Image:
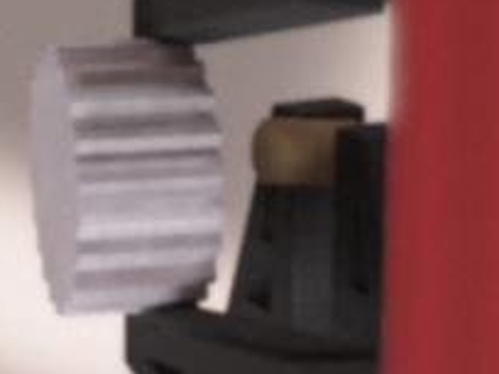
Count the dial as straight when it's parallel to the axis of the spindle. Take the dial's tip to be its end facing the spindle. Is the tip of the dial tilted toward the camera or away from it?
toward
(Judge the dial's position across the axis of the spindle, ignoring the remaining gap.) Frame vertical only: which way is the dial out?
Toward the bottom
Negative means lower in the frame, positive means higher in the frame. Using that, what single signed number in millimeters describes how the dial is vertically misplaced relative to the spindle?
-2.5 mm
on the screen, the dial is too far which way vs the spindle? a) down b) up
a
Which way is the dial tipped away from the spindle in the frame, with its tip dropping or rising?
rising
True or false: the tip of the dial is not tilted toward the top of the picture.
False
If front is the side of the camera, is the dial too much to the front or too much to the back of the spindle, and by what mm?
Too much to the back, 2.4 mm.
